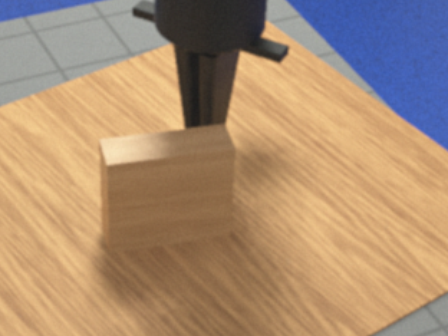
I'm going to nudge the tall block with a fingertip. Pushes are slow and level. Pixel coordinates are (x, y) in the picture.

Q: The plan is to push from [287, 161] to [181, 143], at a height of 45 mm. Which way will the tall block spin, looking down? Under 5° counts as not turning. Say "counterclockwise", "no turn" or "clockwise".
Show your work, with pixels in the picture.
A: In the picture, it goes mostly left.
The center of mass is at [166, 188]. Projected to the push's height, it's at [167, 169].
The push's line passes above the center of mass.
Pushing left, above the center of mass, turns it counterclockwise.
Answer: counterclockwise
